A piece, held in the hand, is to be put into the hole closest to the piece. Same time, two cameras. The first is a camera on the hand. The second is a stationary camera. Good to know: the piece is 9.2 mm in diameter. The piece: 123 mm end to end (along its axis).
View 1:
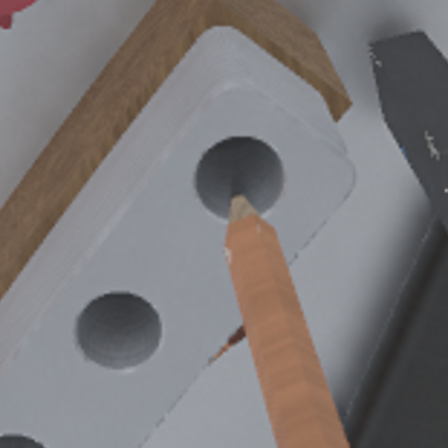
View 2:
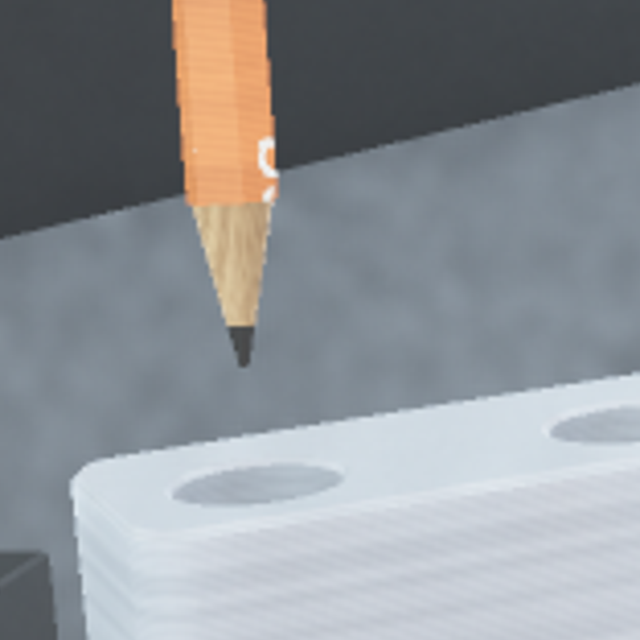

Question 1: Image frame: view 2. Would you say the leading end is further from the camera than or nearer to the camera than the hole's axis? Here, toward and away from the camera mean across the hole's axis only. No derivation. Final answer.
Nearer
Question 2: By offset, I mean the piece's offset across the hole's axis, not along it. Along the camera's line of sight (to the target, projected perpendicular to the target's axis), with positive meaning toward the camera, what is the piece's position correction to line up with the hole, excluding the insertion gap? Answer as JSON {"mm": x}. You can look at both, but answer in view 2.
{"mm": -3.1}
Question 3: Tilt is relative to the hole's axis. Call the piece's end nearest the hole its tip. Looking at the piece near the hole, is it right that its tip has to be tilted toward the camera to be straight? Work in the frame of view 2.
No
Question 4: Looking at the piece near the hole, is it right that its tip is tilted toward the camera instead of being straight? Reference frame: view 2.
Yes
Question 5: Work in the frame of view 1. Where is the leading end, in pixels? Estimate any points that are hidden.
x=235, y=192
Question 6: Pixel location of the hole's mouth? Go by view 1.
x=240, y=180
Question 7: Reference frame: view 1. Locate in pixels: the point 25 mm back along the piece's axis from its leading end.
x=257, y=266
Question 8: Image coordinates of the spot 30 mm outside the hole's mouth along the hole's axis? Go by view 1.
x=255, y=246
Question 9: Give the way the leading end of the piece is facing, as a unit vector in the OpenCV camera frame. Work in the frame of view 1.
[-0.30, -0.59, 0.75]
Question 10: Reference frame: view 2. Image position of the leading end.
x=244, y=366
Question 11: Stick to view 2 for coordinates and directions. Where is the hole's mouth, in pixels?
x=257, y=480
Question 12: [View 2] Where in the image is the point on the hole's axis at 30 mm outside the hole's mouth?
x=226, y=176
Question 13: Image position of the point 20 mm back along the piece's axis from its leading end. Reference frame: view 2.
x=229, y=158
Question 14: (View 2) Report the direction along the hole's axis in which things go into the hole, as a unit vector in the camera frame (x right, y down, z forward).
[0.10, 0.99, 0.13]
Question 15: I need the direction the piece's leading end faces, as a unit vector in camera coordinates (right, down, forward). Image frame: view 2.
[0.07, 1.00, 0.00]
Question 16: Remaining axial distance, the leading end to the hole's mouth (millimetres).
12.1 mm
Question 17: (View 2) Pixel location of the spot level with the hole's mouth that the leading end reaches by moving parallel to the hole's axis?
x=256, y=488
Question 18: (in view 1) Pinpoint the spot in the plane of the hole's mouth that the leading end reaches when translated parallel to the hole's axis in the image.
x=230, y=167
